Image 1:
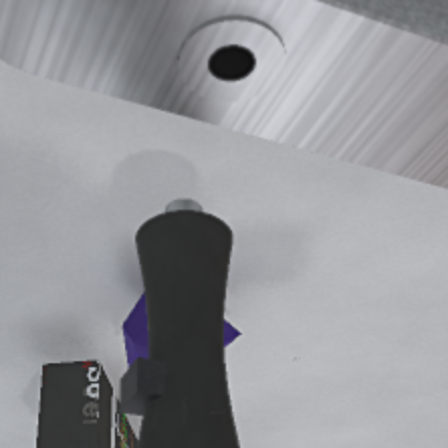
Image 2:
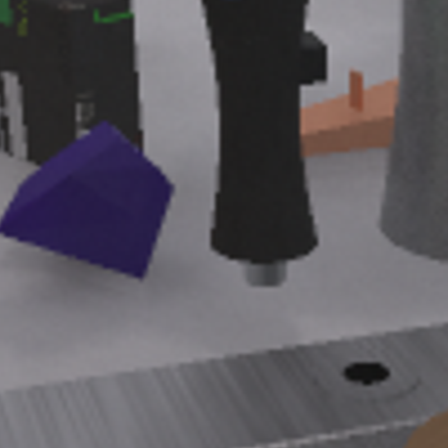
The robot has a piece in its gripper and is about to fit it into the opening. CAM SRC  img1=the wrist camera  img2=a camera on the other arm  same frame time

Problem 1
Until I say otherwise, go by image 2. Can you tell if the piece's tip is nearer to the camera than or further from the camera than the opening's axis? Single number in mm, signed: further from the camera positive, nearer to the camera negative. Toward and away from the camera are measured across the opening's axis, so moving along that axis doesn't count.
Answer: 30
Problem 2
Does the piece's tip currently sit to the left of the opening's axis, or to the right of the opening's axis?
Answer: Left
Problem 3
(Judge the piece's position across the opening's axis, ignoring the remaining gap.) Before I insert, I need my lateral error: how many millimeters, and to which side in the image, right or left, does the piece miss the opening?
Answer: 16 mm, left
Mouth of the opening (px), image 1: (231, 63)
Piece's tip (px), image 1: (183, 209)
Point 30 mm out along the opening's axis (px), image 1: (242, 223)
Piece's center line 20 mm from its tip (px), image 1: (185, 303)
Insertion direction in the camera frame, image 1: [-0.01, -0.85, 0.53]
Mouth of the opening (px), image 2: (366, 372)
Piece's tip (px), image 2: (265, 279)
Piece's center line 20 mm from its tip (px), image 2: (261, 165)
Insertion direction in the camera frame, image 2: [-0.07, 0.86, 0.51]
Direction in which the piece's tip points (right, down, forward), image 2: [-0.07, 0.86, 0.51]
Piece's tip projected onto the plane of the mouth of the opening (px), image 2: (266, 289)
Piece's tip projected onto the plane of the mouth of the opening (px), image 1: (183, 202)
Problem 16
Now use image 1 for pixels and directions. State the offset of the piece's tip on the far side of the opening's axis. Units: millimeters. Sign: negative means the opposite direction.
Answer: 33
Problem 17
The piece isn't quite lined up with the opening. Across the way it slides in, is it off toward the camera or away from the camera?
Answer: away
